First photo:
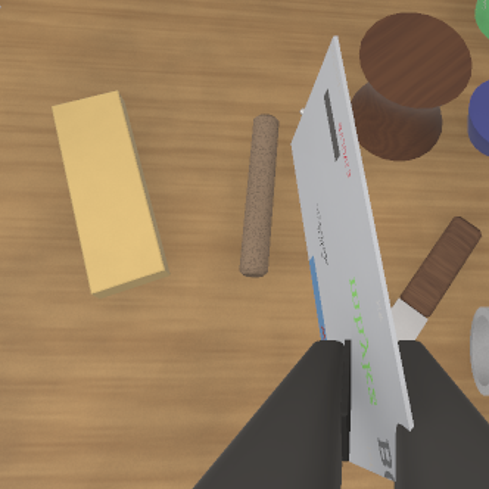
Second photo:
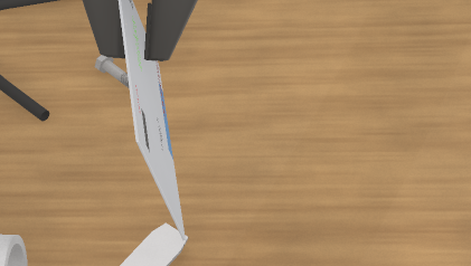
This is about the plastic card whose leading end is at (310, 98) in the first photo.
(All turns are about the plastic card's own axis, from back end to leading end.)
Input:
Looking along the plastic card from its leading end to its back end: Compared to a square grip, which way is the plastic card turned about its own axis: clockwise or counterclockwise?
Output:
Counterclockwise

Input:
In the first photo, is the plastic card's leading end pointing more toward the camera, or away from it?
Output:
Away
